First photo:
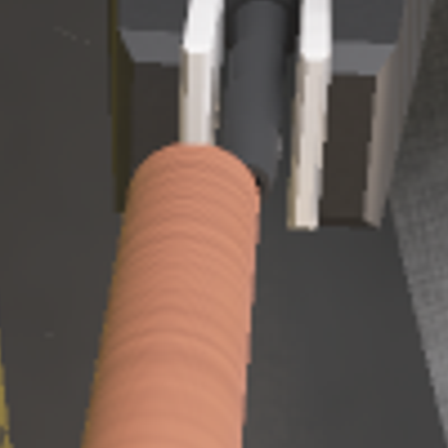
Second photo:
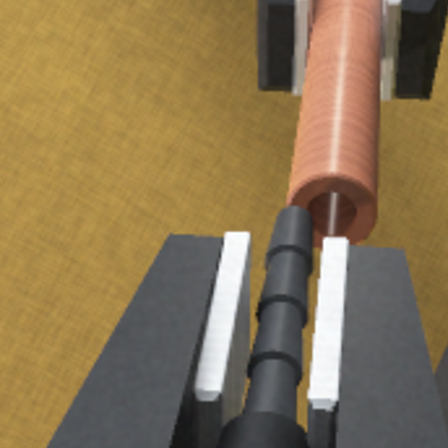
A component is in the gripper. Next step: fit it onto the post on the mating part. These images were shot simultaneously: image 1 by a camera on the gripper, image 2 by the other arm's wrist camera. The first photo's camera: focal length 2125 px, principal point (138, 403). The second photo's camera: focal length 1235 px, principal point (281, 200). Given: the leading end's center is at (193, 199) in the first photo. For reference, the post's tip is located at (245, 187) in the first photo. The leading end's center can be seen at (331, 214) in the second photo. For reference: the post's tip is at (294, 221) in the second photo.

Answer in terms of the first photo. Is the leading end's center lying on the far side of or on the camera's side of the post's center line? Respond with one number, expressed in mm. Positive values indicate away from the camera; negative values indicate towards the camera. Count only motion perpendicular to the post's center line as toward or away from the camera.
0

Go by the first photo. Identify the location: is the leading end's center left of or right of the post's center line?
Left

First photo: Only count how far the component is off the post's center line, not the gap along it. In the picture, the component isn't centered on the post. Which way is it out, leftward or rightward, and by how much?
Leftward, 3 mm

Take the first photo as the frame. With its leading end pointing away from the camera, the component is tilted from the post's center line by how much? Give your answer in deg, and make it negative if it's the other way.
-2.1
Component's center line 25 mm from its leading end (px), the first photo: (165, 420)
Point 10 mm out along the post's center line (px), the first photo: (238, 260)
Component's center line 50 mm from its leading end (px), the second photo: (349, 5)
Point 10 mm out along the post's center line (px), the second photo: (302, 163)
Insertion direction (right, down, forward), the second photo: [-0.08, 0.54, -0.84]
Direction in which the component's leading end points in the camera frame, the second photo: [-0.08, 0.51, -0.86]
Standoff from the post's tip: 2 mm
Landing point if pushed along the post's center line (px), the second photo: (330, 225)
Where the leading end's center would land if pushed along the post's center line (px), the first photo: (195, 186)

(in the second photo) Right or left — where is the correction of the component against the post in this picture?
Left
